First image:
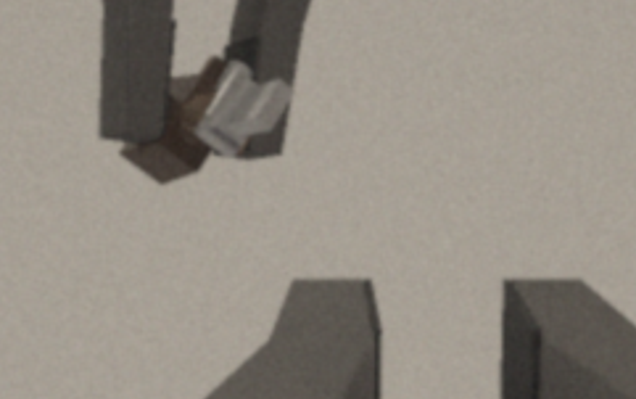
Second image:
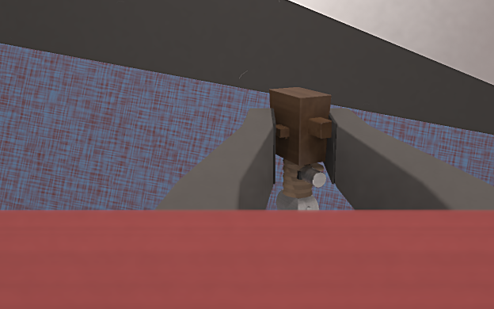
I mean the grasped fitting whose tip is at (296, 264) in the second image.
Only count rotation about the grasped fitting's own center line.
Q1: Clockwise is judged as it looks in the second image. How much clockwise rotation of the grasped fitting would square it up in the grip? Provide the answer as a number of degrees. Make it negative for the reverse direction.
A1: +28
